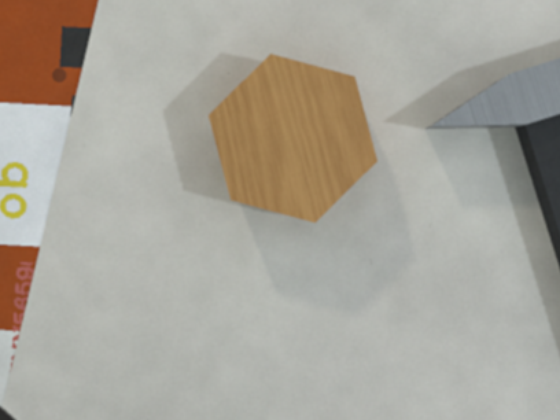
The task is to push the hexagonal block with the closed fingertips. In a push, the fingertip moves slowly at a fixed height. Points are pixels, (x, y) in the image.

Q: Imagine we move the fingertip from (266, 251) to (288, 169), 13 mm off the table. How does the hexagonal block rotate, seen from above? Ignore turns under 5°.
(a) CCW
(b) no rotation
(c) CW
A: b
